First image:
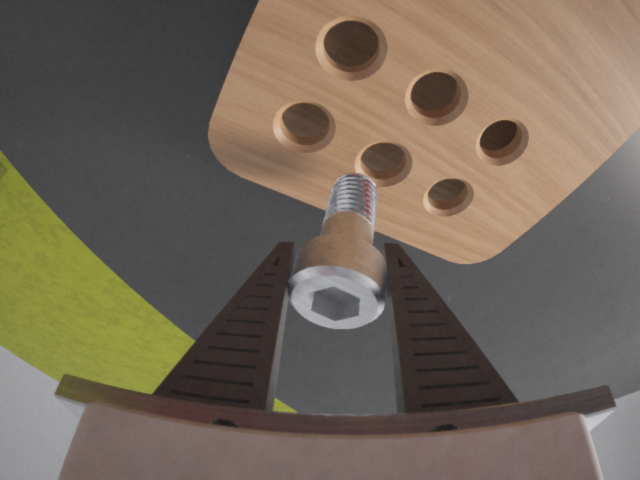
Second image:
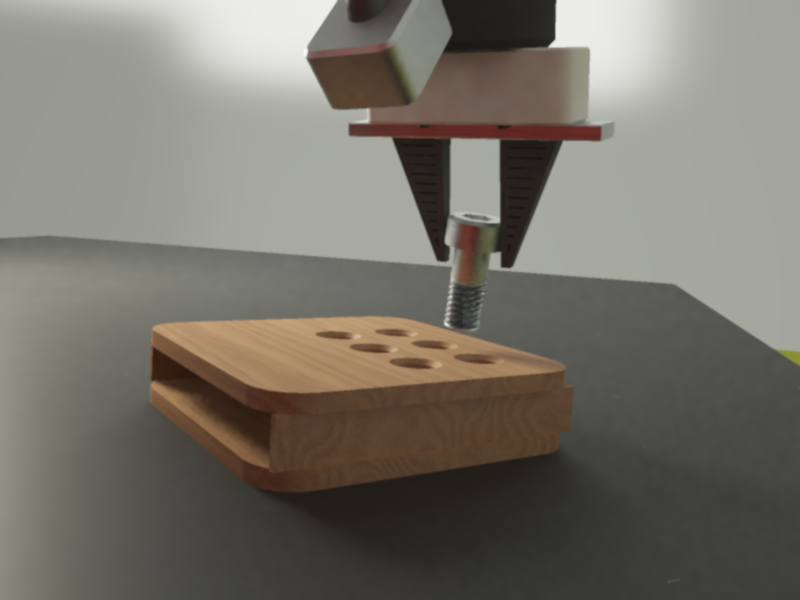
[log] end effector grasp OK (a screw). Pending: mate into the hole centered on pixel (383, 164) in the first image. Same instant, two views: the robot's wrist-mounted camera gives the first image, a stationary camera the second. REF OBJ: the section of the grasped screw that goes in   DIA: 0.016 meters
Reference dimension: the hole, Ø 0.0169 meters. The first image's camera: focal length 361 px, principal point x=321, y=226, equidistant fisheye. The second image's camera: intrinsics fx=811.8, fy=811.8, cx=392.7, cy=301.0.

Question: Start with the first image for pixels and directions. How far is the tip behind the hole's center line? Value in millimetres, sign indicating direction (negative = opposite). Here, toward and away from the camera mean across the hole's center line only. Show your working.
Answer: The first image: tip at x=355, y=190, hole at x=383, y=164
The second image: tip at x=461, y=326, hole at x=434, y=344
Let g be the gap along the axis, d the offset away from the first image's camera, and s the offset to the right in the first image
s ≈ -10.8 mm
In the first image it looks 7.5 mm out along the axis: 0.61 g + 0.79 d + 0.05 s = 7.5
In the second image it looks 8.8 mm out along the axis: 0.98 g + 0.17 d + 0.05 s = 8.8
Solving: g = 9.0 mm, d = 3.3 mm
Answer: +3.3
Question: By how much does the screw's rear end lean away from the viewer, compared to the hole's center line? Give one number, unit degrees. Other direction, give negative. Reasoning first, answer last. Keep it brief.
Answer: Tip at x=355, y=190
30 mm back along its center line: x=344, y=251
If it were straight, that would be at x=357, y=259
The difference has a component of 8.2 px toward the viewer
At about 2.19 px/mm, that's 8.2 / 2.19 = 3.7 mm
Its rear end leans asin(3.7 / 30) = 7° that way, so its tip points away from the viewer
Answer: -7
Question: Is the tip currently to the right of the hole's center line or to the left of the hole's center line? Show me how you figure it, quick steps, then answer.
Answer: Tip at x=355, y=190, hole at x=383, y=164
Gap along the axis ≈ 8.9 mm
Pushed straight in, it lands at x=354, y=174
Its miss has a component of 29.8 px to the left
Scale that way ≈ 2.77 px/mm
Offset = 29.8 / 2.77 = 10.8 mm
Answer: left
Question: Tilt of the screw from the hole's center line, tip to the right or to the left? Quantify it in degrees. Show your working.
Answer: Tip at x=355, y=190
30 mm back along its center line: x=344, y=251
If it were straight, that would be at x=357, y=259
The difference has a component of 11.6 px to the left
At about 3.5 px/mm, that's 11.6 / 3.5 = 3.3 mm
Its rear end leans asin(3.3 / 30) = 6° that way, so its tip points to the right
Answer: right, 6 deg
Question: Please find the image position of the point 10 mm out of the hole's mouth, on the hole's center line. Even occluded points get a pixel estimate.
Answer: x=386, y=183
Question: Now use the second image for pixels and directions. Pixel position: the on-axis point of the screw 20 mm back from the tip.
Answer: x=467, y=283
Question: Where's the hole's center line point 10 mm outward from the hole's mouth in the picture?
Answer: x=436, y=322
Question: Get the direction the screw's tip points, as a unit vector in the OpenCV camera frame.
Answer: [-0.12, 0.95, 0.28]
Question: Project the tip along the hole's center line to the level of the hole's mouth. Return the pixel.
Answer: x=459, y=346
